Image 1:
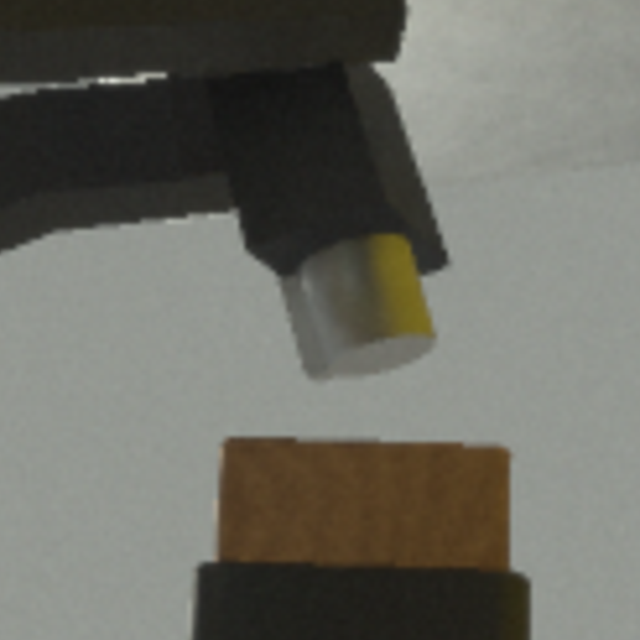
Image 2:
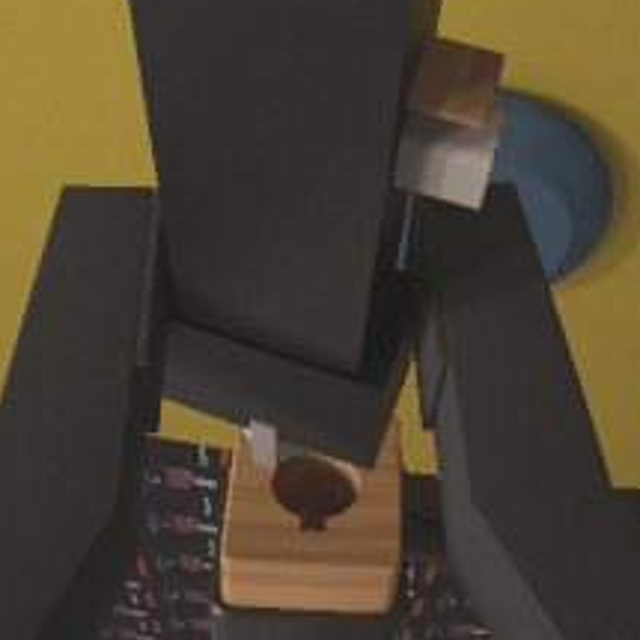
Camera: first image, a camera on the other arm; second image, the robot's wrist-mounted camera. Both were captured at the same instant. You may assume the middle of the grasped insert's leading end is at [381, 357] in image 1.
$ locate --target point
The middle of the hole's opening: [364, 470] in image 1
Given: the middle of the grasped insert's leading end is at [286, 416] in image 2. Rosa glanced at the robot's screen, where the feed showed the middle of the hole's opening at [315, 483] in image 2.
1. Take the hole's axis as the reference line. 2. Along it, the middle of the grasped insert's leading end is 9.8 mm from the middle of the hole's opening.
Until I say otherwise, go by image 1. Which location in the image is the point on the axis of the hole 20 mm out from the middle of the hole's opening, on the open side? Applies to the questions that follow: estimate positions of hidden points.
[372, 216]

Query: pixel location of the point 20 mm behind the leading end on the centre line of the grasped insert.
[313, 122]

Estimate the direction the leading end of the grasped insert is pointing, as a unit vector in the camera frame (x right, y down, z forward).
[0.25, 0.93, -0.27]

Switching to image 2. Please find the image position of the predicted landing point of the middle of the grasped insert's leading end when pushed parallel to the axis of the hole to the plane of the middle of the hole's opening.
[284, 474]

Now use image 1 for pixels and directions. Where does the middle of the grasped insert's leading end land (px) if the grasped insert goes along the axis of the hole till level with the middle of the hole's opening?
[377, 482]

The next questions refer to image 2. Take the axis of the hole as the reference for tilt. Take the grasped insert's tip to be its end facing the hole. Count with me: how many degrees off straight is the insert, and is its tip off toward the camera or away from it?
16.9 degrees, away from the camera.

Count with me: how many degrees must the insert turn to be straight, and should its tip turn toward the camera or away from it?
16.9 degrees, toward the camera.

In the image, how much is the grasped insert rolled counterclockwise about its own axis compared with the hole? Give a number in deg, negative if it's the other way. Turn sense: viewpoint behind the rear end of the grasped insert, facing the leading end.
-17.0

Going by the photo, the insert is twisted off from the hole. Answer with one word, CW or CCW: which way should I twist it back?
CCW

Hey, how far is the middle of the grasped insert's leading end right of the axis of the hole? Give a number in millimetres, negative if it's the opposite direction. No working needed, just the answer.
-3.2
